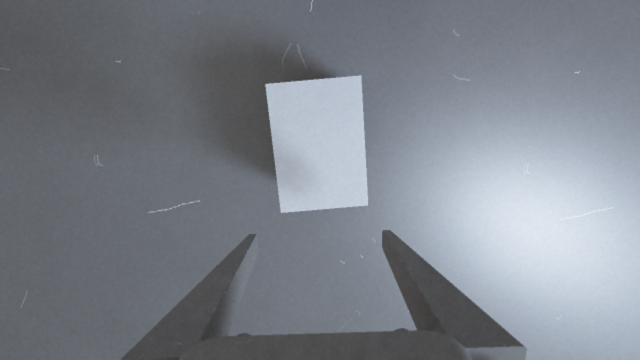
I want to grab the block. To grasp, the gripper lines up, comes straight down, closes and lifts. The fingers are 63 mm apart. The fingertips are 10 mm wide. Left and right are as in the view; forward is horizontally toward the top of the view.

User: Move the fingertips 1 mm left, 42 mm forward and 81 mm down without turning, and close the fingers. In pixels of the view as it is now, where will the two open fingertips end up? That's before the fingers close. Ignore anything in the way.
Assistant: [273, 141] and [360, 138]

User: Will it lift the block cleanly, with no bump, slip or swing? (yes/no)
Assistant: yes
